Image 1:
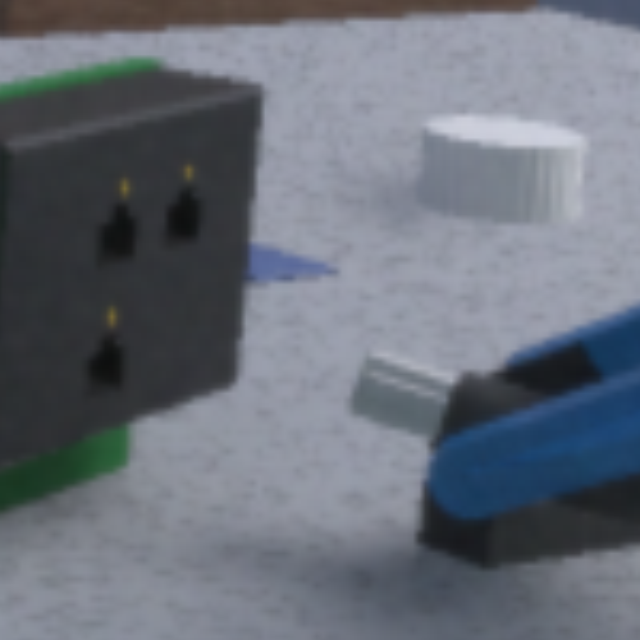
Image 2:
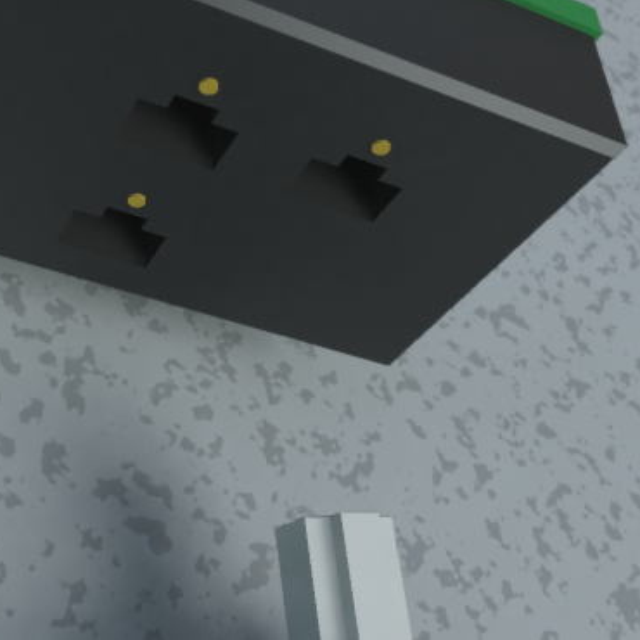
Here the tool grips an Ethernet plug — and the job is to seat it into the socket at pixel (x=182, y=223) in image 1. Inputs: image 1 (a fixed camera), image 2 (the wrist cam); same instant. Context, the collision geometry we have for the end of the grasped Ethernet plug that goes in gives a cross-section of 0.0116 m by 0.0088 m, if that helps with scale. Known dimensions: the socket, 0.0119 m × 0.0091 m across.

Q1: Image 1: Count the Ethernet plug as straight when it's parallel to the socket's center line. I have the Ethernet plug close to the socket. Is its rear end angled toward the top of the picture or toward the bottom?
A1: Bottom
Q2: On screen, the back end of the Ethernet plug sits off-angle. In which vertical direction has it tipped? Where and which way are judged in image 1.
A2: Down
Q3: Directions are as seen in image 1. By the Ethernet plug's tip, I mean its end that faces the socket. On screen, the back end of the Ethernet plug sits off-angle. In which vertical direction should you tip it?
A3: Up
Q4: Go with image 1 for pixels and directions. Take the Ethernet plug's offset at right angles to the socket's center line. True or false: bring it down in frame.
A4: False
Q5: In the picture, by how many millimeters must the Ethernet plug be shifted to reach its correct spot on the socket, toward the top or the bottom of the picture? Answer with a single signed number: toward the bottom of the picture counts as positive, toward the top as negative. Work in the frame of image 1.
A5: -19 mm
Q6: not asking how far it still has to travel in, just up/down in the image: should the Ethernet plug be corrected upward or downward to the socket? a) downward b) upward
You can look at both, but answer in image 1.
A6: b
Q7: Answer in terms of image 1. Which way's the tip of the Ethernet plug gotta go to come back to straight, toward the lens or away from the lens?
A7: Away
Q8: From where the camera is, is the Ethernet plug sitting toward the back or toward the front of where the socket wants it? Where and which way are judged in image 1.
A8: back
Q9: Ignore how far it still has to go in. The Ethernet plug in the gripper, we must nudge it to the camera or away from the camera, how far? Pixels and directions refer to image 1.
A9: To the camera, 14 mm.
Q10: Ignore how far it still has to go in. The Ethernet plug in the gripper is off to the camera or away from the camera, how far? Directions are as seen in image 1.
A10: Away from the camera, 14 mm.
